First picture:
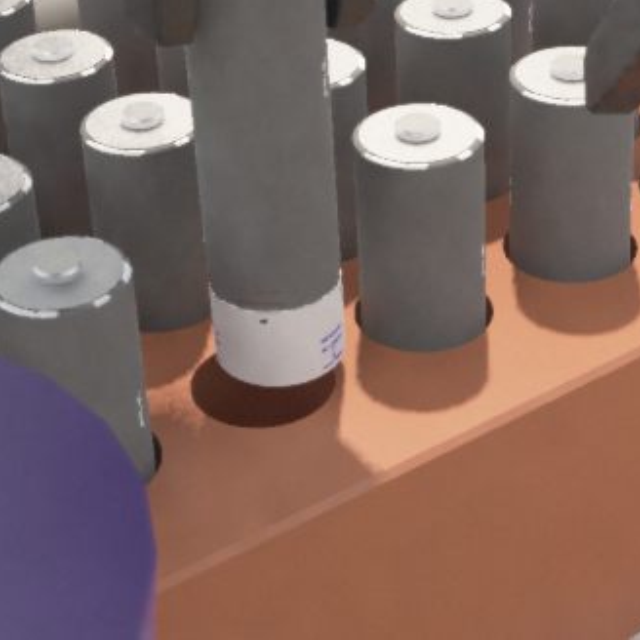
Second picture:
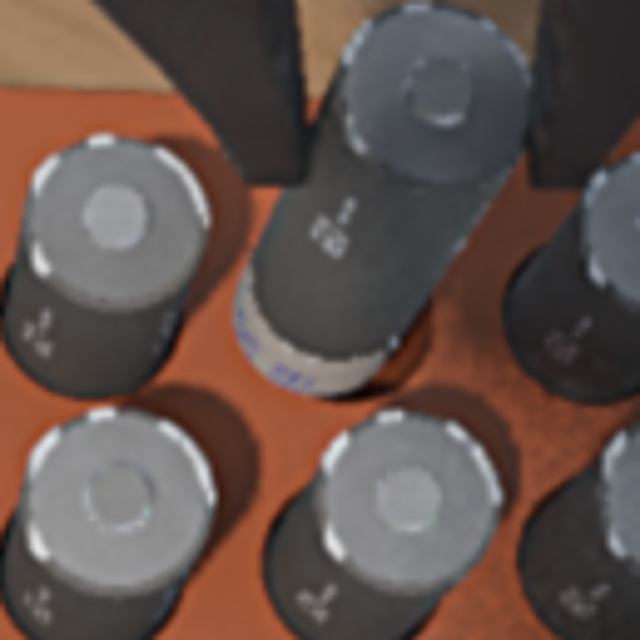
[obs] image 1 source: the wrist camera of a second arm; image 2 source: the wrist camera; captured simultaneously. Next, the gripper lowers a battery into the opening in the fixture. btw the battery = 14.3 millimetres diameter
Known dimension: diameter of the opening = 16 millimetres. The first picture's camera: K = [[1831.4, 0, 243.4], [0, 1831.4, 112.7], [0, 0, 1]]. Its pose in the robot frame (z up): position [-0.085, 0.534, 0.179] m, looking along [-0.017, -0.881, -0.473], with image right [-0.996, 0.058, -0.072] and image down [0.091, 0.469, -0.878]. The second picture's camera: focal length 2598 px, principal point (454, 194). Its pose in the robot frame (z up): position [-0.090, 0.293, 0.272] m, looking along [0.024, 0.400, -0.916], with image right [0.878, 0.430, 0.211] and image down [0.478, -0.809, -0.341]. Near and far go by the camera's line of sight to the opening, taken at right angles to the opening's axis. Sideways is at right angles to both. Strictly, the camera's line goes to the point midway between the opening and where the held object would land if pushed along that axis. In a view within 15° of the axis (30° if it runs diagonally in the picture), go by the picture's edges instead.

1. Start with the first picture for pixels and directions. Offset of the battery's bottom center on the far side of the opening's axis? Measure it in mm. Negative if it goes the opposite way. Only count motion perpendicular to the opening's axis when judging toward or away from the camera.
2.3
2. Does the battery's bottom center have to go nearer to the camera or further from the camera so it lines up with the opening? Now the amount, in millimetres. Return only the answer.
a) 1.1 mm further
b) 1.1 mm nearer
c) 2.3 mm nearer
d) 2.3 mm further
c
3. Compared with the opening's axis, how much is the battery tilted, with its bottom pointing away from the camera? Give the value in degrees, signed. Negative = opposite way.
0.4
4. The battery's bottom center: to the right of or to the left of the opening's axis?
Right
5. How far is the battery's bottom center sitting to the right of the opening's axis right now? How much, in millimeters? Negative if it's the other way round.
2.3
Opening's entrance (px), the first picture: (262, 382)
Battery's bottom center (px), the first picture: (280, 349)
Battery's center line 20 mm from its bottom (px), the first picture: (268, 194)
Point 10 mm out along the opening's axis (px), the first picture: (256, 306)
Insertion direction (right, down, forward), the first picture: [0.07, 0.88, 0.47]
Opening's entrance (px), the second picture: (345, 315)
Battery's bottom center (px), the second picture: (314, 315)
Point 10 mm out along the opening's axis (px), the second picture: (365, 279)
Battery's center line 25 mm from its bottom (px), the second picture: (369, 218)
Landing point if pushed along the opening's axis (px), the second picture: (310, 324)
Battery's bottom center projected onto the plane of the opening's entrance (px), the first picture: (282, 368)
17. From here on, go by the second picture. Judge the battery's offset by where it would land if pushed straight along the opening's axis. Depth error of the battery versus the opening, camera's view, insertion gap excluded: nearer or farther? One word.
nearer
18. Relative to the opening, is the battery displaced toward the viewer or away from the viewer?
Toward the viewer
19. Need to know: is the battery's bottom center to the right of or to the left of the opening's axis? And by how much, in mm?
2.3 mm left
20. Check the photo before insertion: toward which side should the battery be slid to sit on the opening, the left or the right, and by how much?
The right, 2.3 mm
